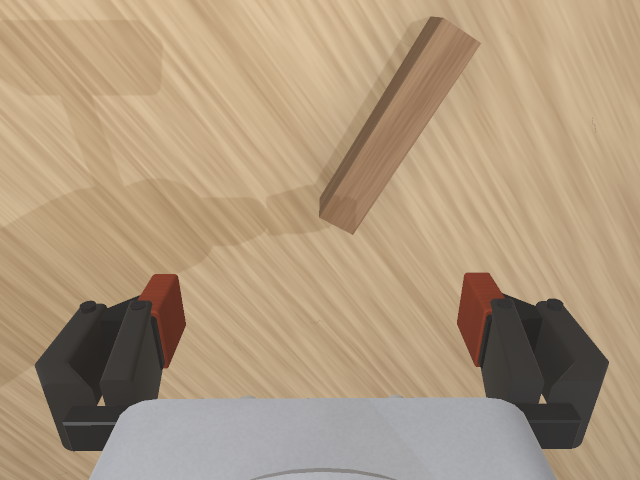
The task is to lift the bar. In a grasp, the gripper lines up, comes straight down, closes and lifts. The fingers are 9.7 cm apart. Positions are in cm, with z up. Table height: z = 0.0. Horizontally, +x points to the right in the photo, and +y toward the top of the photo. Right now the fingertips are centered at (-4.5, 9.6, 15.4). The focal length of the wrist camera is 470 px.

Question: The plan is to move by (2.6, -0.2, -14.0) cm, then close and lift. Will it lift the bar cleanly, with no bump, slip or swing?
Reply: Yes

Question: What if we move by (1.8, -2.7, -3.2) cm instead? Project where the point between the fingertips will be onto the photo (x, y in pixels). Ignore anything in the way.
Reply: (361, 310)

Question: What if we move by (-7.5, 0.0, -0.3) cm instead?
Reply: (110, 295)

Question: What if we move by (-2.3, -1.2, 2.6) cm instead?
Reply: (247, 378)

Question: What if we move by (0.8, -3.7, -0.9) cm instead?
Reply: (340, 363)

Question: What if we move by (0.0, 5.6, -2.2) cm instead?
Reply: (321, 126)

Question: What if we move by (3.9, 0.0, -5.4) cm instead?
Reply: (406, 233)

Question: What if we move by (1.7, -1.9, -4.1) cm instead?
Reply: (360, 283)

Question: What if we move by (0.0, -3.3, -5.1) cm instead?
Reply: (320, 297)
